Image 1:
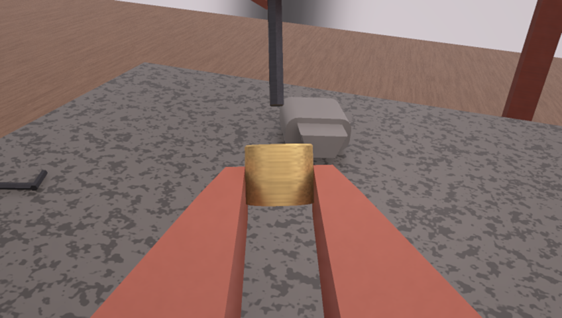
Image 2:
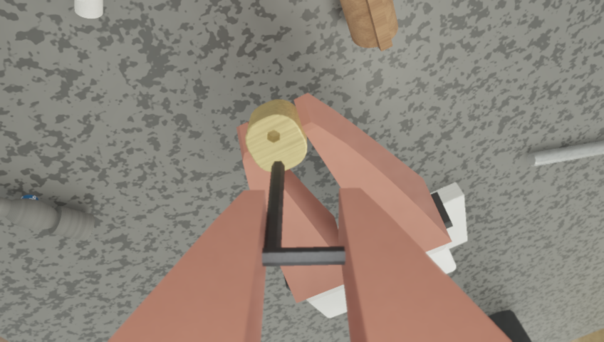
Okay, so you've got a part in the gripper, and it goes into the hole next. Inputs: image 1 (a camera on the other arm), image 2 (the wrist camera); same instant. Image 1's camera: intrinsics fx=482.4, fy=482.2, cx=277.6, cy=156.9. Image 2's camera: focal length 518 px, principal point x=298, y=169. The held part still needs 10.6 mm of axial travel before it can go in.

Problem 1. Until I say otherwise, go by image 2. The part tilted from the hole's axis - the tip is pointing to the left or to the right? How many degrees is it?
0°
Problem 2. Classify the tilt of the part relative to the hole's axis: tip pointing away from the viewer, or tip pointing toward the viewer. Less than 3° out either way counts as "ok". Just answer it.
ok
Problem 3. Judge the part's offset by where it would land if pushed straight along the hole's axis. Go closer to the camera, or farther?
Closer.
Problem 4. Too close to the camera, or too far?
Too far.
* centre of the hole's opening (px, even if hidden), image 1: x=280, y=145
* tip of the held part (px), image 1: x=276, y=106
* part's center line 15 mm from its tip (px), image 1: x=275, y=51
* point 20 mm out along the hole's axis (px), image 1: x=279, y=74
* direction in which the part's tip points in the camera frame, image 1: [0.02, 1.00, 0.00]
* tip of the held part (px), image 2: x=278, y=165
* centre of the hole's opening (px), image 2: x=273, y=136
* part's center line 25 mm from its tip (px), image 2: x=275, y=206
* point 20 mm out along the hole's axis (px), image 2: x=270, y=163
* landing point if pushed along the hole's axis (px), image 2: x=279, y=151
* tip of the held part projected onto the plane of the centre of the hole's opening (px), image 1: x=277, y=144
